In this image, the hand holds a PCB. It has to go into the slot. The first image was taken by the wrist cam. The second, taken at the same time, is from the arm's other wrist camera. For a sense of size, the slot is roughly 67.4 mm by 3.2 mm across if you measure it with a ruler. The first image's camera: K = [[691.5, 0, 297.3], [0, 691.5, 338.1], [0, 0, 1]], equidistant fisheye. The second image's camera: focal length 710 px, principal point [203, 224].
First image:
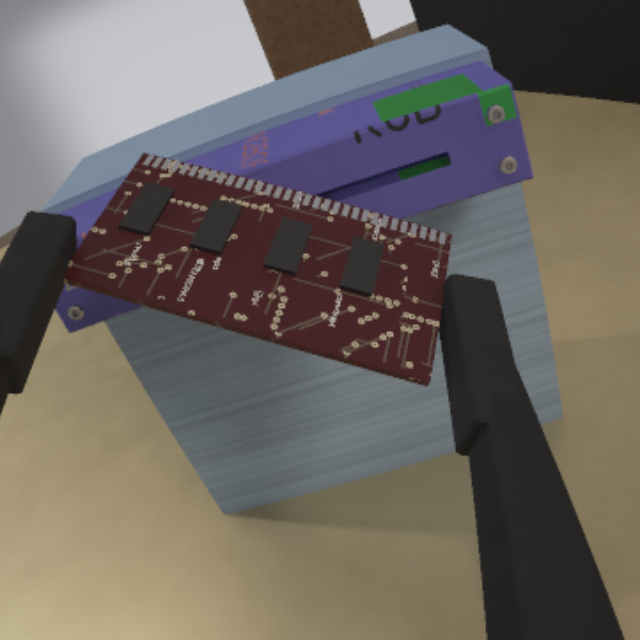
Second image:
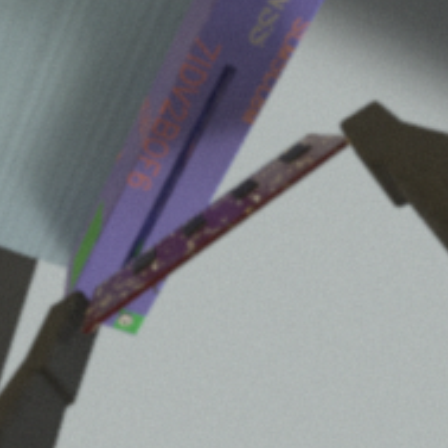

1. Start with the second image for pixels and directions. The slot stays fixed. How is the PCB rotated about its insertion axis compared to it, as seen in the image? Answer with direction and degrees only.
clockwise 30 degrees
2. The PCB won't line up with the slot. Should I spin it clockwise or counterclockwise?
Spin it 30° counterclockwise.
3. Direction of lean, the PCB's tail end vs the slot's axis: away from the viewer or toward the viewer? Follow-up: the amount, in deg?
Toward, 22°
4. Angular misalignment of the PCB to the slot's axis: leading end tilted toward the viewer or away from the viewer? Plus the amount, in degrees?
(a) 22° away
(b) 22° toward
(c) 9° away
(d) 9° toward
a
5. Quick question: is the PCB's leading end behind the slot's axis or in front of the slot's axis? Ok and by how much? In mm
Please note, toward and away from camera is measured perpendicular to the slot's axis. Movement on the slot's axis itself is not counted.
Behind, 4.4 mm
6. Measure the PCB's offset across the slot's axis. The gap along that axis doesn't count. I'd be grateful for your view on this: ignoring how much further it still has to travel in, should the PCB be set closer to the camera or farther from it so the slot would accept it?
closer
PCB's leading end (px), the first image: [294, 192]
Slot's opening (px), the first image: [305, 205]
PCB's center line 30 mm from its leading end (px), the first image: [251, 296]
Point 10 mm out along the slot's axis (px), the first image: [307, 223]
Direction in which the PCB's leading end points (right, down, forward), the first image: [0.24, -0.74, 0.62]
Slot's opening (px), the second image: [172, 180]
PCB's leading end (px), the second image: [202, 212]
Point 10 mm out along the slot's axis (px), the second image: [174, 198]
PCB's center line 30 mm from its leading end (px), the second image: [213, 230]
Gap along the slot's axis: 11.5 mm
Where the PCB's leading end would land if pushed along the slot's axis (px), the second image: [199, 191]
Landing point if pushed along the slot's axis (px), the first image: [293, 173]
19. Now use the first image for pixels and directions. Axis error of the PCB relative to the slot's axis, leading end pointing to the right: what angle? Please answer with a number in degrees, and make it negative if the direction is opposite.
16
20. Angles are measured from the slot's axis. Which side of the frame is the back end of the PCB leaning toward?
Left
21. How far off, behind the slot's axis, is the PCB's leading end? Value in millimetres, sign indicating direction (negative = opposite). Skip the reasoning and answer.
-7.7
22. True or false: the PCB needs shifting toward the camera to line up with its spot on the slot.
False
